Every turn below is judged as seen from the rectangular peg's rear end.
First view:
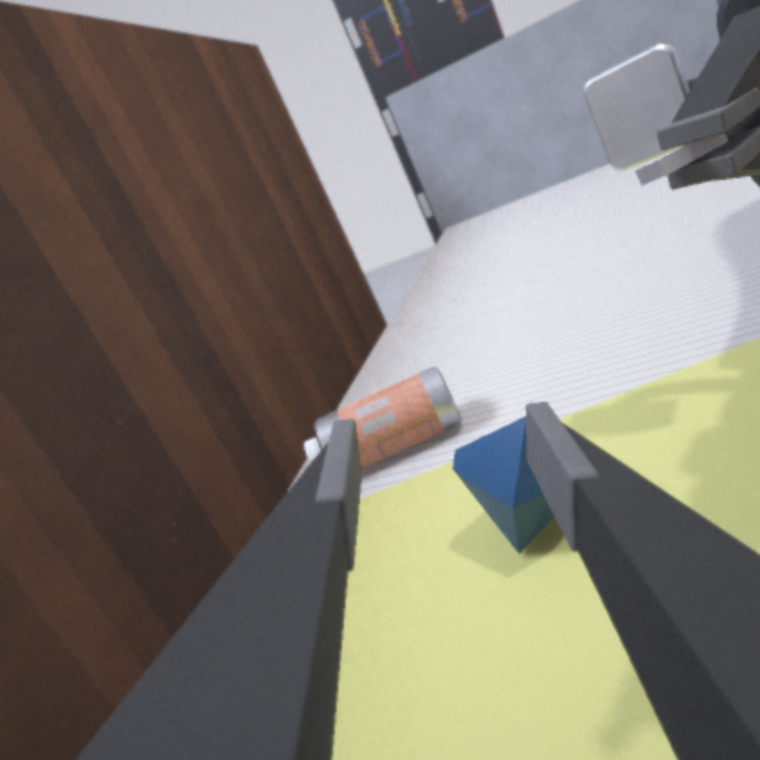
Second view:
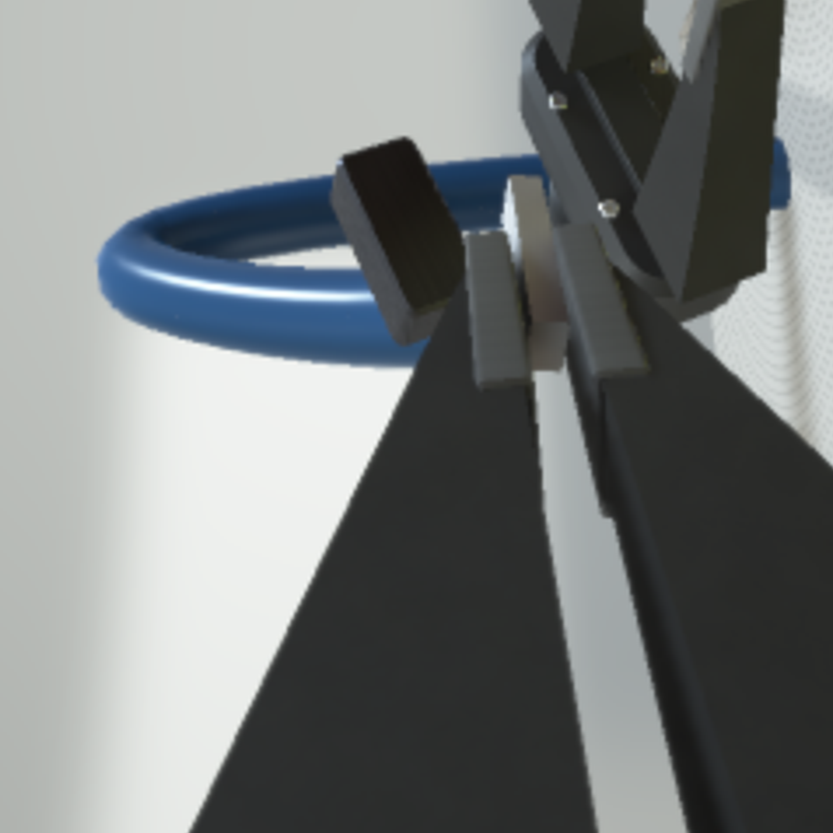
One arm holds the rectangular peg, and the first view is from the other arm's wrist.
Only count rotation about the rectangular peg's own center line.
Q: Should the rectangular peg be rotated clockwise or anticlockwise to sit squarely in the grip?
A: anticlockwise
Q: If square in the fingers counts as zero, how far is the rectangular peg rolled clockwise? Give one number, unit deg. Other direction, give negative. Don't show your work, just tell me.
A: 11
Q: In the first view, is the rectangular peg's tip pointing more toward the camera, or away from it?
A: toward
